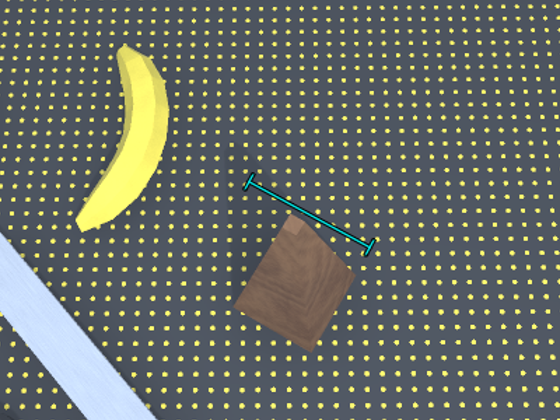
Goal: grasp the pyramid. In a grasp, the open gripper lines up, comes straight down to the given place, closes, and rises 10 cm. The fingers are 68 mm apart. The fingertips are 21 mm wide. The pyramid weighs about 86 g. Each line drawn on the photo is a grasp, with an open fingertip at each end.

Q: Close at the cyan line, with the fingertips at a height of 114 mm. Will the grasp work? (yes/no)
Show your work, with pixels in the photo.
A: Open fingertips: (249, 181) and (369, 247)
Way in: clear.
The fingers overlap it by 14 mm from their tips.
Width at the pads: 12 mm
Once gripped, the pads press on it about 10° from head-on.
Weight: about 86 g
Center of mass: (294, 274), 5 mm horizontally from the middle of where it's gripped
The pads can hold that.
Answer: yes
